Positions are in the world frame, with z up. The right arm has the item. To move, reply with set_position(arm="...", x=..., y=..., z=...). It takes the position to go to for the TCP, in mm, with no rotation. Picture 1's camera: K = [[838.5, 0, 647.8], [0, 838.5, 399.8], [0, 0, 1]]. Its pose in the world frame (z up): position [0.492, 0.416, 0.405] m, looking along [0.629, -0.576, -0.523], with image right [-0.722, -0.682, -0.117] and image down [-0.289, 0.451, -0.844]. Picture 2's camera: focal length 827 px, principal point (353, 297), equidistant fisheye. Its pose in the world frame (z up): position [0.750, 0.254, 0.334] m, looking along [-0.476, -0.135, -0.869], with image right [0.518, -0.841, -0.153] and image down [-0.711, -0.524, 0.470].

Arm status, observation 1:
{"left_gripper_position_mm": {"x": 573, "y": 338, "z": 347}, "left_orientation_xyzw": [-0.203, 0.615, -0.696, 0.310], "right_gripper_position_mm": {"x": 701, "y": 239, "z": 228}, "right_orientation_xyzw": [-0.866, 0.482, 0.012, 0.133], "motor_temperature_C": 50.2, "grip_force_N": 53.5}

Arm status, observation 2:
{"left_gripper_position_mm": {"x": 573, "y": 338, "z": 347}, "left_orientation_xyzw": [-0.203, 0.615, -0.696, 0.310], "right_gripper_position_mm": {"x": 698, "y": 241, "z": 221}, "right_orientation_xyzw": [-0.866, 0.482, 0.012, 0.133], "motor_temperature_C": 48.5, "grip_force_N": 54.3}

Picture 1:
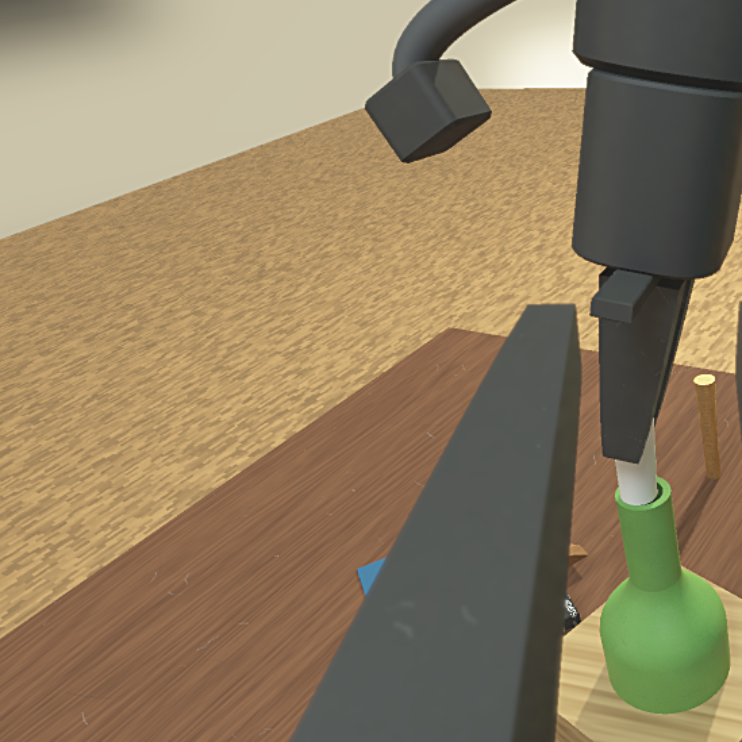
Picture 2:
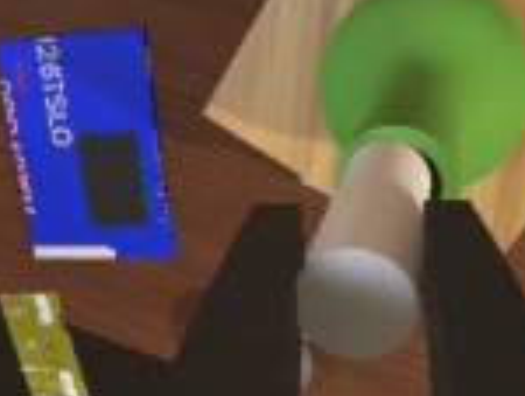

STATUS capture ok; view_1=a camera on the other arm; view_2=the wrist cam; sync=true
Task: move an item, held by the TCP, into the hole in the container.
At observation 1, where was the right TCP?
{"x": 701, "y": 239, "z": 228}

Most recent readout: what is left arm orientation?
[-0.203, 0.615, -0.696, 0.310]

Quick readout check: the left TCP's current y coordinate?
338

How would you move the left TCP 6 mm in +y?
set_position(arm="left", x=573, y=344, z=347)

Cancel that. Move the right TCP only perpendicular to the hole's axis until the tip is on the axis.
set_position(arm="right", x=698, y=239, z=221)
